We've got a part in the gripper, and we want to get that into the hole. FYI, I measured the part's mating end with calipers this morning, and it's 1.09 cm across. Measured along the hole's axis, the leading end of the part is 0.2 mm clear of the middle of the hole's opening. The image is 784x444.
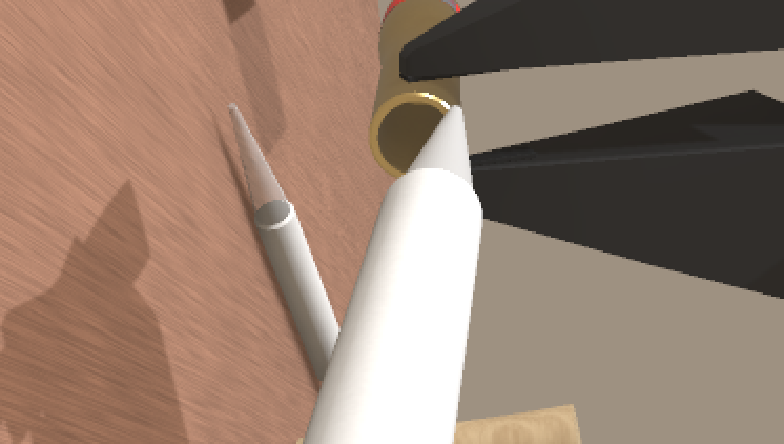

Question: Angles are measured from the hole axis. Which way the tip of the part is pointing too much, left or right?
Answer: It points too much to the right.

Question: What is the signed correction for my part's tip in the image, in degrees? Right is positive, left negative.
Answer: -4.1°

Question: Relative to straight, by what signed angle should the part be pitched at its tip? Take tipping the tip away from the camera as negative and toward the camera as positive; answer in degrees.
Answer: -2.4°

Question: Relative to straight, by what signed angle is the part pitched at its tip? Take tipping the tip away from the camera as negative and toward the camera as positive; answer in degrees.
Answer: +2.4°

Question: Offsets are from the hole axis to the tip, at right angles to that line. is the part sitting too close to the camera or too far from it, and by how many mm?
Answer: too close to the camera, 4.3 mm

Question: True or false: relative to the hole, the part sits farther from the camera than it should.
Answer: False
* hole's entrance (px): (415, 138)
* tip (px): (455, 112)
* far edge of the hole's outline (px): (414, 174)
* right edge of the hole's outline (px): (452, 139)
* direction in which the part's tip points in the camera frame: [0.14, -0.25, 0.96]
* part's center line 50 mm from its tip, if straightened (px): (458, 221)
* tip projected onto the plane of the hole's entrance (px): (455, 112)
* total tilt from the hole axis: 4.8 deg
